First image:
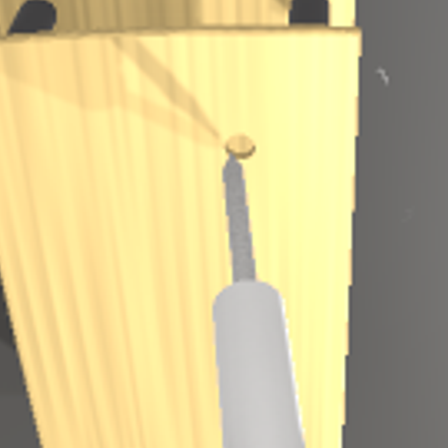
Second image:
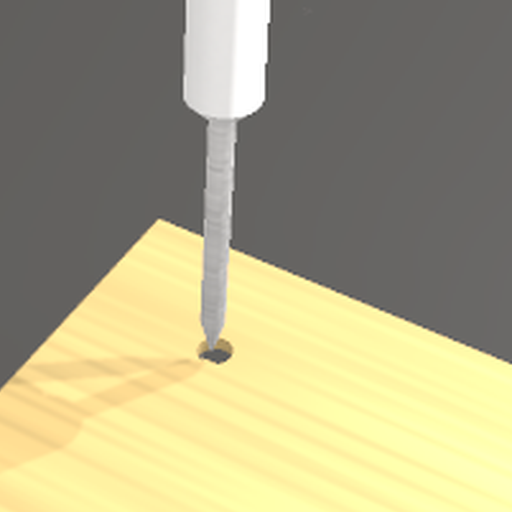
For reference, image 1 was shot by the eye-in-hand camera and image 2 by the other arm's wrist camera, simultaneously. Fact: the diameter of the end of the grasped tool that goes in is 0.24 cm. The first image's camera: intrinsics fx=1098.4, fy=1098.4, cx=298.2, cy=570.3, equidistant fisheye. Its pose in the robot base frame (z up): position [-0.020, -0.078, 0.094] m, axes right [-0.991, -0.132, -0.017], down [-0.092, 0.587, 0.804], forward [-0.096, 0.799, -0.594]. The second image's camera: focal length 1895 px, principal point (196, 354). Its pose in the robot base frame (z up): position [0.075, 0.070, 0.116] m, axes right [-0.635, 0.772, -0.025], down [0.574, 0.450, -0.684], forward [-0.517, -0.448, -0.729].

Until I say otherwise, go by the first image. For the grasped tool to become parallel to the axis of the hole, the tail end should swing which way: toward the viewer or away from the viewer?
Away
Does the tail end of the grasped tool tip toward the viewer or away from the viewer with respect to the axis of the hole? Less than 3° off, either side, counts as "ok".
ok
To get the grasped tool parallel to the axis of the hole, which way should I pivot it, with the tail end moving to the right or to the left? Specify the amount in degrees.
Left, 7°
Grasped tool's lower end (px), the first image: (230, 154)
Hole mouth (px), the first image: (239, 147)
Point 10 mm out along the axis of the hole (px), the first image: (234, 194)
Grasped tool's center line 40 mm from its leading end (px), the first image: (257, 389)
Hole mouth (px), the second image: (214, 350)
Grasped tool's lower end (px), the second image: (211, 349)
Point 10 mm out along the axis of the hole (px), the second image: (213, 276)
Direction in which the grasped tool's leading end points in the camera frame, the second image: [-0.03, 0.76, 0.65]
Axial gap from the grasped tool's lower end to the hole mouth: 1 mm
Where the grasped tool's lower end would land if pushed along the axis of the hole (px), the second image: (211, 358)
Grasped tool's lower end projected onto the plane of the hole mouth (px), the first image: (231, 149)
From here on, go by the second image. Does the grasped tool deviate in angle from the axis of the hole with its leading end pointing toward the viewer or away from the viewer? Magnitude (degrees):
Toward, 6°
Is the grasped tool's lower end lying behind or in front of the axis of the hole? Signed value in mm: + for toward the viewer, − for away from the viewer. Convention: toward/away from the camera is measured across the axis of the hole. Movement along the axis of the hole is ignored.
+1
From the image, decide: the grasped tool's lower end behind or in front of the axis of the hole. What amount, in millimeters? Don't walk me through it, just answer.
In front, 1 mm
